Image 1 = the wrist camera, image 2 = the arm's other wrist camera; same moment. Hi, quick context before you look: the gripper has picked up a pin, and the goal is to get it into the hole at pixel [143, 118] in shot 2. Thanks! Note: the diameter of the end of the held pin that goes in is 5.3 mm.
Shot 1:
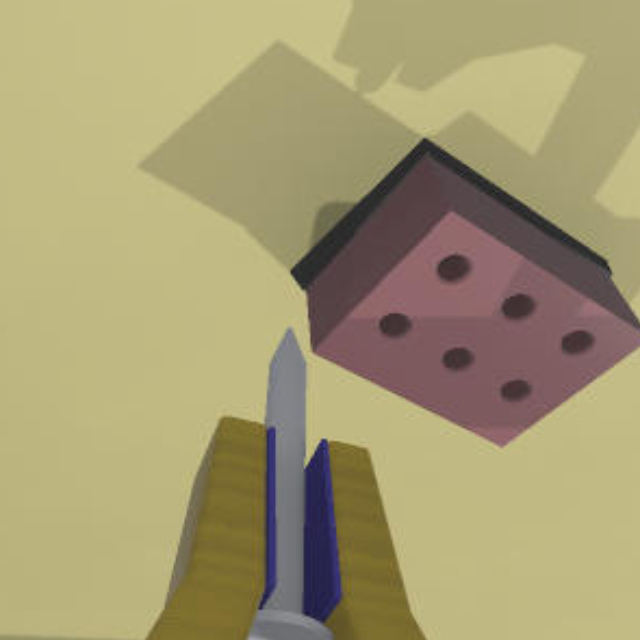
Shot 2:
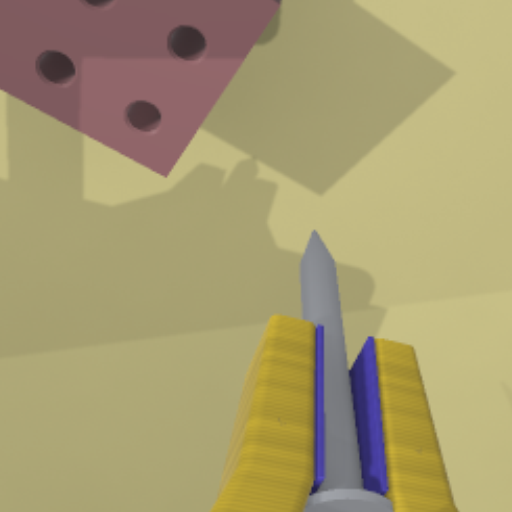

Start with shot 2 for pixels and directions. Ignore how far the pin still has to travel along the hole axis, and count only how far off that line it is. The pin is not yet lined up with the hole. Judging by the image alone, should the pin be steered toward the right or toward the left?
Toward the left
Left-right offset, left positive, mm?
-32.5 mm
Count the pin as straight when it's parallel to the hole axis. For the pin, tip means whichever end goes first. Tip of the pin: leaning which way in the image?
Left
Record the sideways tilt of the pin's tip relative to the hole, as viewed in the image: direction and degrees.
Left, 4.0°
